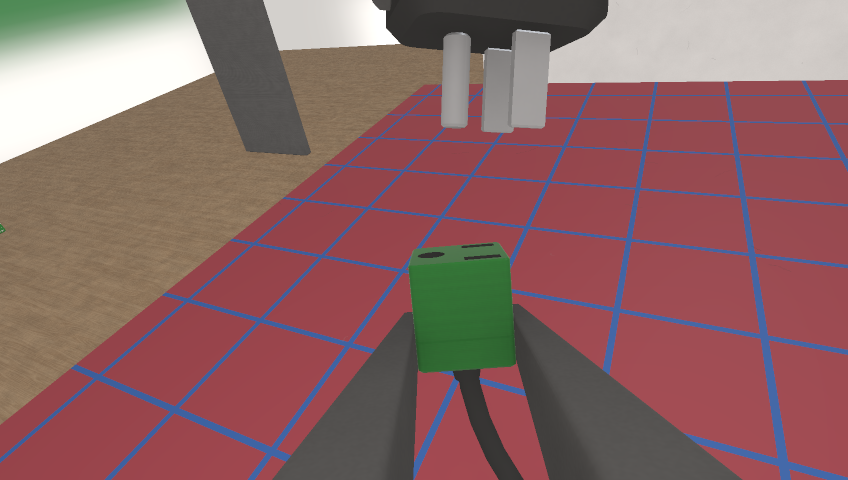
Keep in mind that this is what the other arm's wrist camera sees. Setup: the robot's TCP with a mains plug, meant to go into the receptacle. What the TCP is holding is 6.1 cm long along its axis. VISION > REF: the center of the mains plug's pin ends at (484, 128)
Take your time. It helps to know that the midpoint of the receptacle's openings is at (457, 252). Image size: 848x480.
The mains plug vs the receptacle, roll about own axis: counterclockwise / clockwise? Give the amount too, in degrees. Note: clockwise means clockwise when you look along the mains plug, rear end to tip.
counterclockwise, 16°
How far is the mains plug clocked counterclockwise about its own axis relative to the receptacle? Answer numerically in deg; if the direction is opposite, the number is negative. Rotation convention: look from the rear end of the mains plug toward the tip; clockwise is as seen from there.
+16
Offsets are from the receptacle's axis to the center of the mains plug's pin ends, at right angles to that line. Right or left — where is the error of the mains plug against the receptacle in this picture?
Right
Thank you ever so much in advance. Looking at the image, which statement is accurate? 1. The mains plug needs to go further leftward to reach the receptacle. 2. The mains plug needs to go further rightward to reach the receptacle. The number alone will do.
1
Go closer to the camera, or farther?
Farther.
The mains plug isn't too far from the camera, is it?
No, it isn't.
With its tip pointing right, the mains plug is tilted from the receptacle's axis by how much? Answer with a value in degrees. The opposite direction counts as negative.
-7
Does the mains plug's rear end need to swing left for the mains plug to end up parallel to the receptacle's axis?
yes
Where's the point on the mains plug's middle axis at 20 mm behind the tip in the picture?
(490, 12)
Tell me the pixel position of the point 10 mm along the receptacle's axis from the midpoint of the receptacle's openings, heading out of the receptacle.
(453, 209)
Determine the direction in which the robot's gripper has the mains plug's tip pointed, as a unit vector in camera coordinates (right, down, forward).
[-0.03, 0.99, 0.15]
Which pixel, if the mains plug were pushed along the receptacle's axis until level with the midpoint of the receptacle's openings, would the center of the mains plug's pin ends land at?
(494, 266)
